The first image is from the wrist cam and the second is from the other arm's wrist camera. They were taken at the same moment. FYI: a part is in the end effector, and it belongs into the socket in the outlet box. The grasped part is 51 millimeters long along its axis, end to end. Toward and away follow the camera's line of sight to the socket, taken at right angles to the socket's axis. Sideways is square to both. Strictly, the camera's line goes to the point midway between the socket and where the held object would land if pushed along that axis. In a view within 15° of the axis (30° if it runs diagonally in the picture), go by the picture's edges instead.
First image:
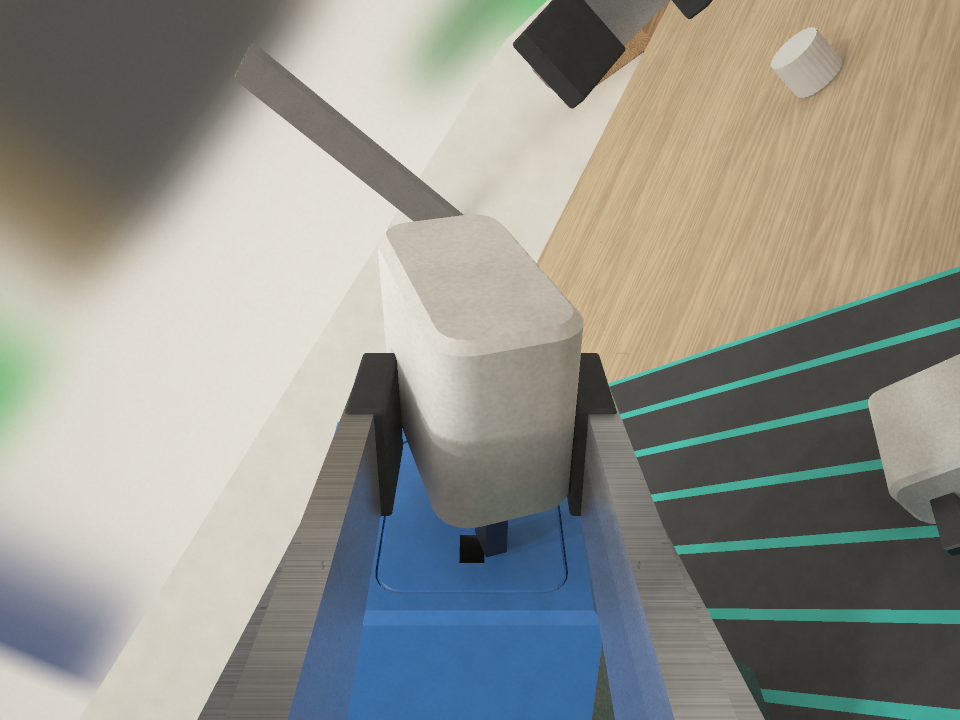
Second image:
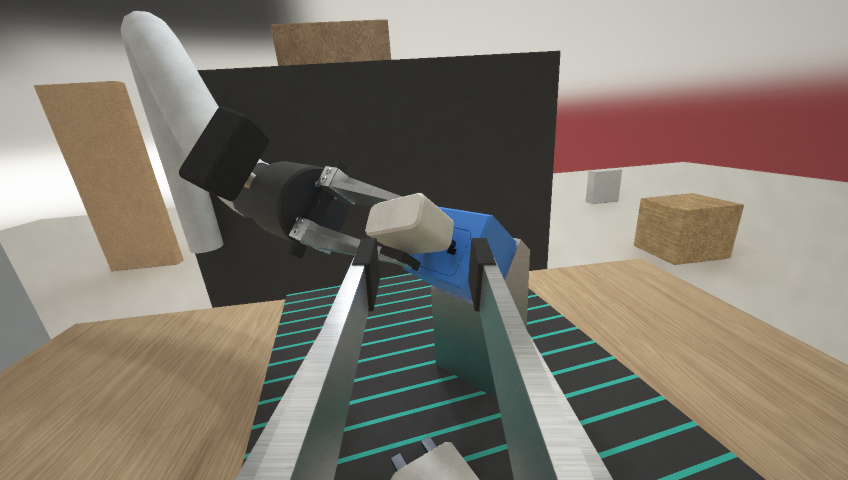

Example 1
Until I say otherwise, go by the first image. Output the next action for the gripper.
Roll the part 18.3° clockwise, as seen from its rear end. Then slide it straight in.

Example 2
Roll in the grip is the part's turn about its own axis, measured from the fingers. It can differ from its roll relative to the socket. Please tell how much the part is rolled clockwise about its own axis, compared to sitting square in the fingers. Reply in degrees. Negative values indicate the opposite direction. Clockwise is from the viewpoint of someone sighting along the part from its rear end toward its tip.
-18.3

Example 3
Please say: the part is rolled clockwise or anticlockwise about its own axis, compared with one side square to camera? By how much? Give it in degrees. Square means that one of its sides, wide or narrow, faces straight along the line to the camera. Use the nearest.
17.4° anticlockwise
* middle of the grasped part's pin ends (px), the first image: (472, 503)
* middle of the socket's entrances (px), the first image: (472, 506)
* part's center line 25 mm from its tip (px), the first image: (471, 400)
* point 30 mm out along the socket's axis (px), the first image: (471, 378)
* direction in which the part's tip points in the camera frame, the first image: [0.00, 0.83, 0.55]
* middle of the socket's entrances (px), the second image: (439, 247)
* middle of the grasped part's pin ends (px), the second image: (438, 247)
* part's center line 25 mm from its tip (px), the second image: (417, 232)
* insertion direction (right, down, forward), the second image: [0.56, 0.40, 0.72]
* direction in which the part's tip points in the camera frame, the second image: [0.58, 0.41, 0.71]
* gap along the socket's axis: 0.9 mm
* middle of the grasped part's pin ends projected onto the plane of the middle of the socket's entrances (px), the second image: (439, 247)
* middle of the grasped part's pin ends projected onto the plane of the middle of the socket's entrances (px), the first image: (472, 506)
